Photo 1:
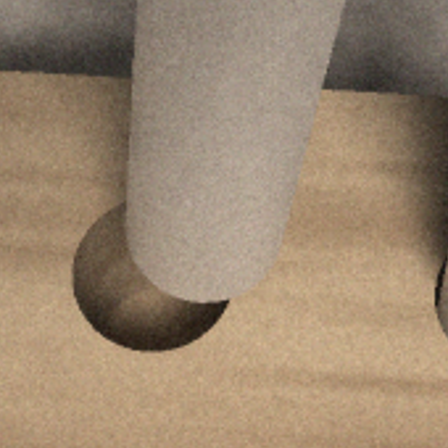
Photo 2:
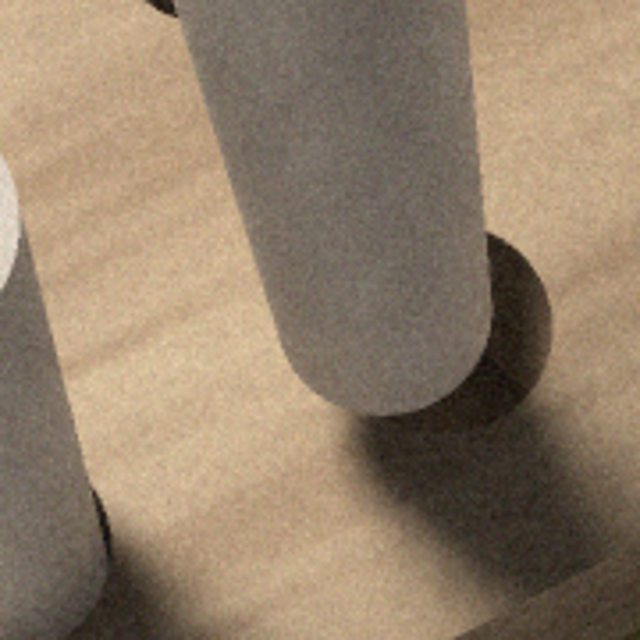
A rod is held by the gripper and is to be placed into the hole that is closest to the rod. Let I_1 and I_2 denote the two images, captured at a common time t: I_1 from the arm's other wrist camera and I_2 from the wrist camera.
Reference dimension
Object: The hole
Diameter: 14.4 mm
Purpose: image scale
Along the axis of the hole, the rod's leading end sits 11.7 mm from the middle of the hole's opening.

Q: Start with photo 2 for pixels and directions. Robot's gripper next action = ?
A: Swing the rod's tail end 4 degrees right, pivoting on its tip. Shift the rod 4 mm right and 3 mm to the far side. Then slide it straight in.
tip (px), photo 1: [204, 226]
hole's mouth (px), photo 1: [153, 274]
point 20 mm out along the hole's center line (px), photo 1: [141, 193]
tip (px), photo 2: [383, 311]
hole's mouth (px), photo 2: [441, 326]
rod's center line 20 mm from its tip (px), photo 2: [362, 206]
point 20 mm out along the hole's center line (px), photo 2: [455, 224]
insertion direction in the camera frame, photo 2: [0.05, 0.27, 0.96]
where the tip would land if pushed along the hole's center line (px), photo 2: [379, 366]
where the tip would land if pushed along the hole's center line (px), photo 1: [208, 272]
